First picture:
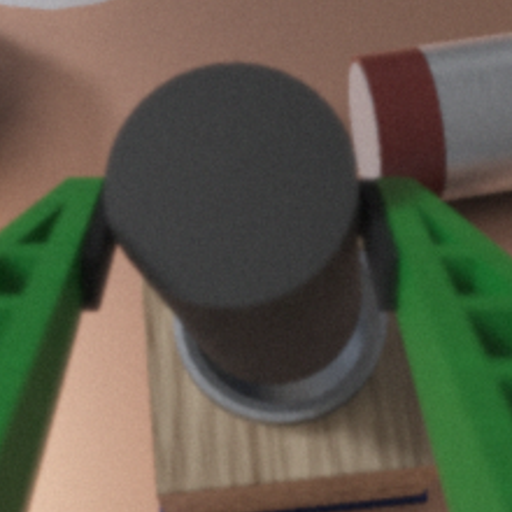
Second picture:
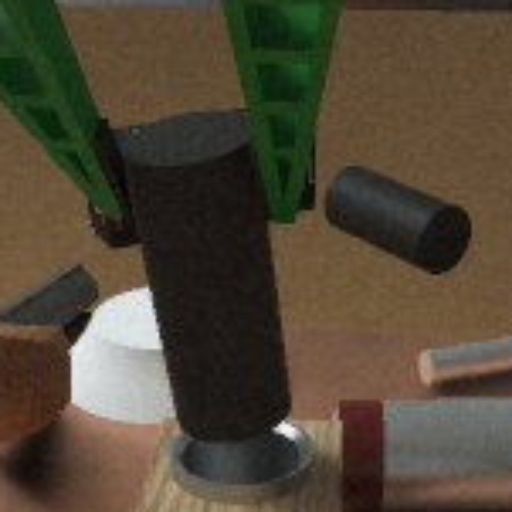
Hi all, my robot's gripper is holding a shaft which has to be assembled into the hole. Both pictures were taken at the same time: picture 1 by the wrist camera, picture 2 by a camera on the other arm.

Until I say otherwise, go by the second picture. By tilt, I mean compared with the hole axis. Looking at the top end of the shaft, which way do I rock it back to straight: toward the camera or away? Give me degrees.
Away from the camera, 4°

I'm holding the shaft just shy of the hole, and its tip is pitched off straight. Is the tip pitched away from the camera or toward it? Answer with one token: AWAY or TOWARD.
AWAY

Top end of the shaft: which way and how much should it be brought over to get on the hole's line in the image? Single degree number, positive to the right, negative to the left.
7°
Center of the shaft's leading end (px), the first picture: (273, 296)
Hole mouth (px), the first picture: (280, 313)
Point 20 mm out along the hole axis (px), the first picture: (283, 278)
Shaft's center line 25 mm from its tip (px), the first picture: (261, 263)
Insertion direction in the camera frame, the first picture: [-0.01, 0.41, 0.91]
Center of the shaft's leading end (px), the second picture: (234, 409)
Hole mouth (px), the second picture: (240, 448)
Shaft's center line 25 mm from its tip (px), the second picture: (218, 320)
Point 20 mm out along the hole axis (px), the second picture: (239, 377)
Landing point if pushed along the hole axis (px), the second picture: (235, 448)
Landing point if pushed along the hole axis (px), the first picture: (272, 315)

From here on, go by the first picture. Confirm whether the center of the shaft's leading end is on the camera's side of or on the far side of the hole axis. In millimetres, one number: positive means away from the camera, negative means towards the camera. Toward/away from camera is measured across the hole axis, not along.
0
